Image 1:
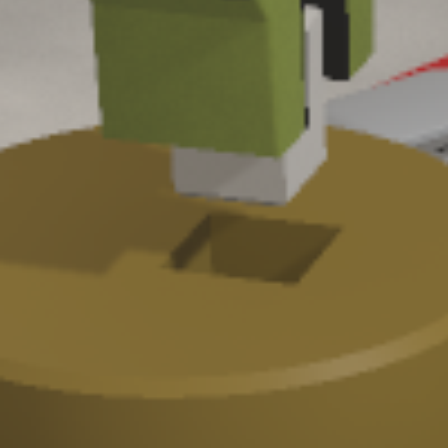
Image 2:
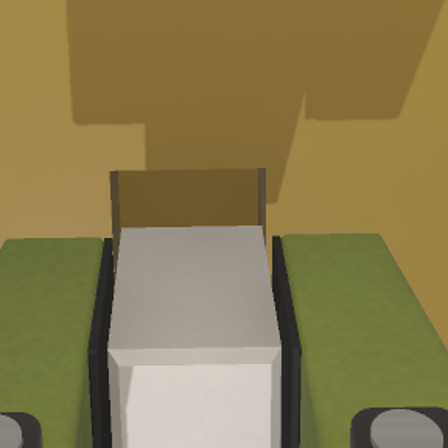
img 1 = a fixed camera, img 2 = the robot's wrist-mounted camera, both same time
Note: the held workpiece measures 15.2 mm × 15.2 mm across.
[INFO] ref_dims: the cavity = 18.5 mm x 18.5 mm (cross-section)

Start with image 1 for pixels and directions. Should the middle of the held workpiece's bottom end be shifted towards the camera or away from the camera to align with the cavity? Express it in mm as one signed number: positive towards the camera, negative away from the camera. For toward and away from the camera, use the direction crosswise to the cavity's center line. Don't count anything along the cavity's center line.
0.3

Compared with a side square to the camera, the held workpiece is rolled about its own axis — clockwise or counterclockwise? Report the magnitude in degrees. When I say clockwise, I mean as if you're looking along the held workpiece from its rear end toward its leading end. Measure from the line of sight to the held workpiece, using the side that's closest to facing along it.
21° clockwise
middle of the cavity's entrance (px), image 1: (252, 247)
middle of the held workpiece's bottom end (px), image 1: (250, 181)
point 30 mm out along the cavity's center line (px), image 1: (244, 29)
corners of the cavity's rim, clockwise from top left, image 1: (209, 211), (343, 227), (295, 285), (158, 268)
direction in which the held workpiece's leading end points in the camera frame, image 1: [0.03, 0.96, 0.28]
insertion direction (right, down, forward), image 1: [0.03, 0.96, 0.28]
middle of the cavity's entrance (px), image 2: (189, 239)
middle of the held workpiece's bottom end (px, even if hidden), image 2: (192, 282)
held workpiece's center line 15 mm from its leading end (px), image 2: (194, 373)
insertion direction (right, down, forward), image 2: [0.01, -0.27, 0.96]
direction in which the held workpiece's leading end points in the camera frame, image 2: [0.01, -0.27, 0.96]
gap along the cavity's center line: 9.1 mm
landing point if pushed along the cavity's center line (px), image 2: (191, 239)
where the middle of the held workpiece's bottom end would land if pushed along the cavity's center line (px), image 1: (253, 246)
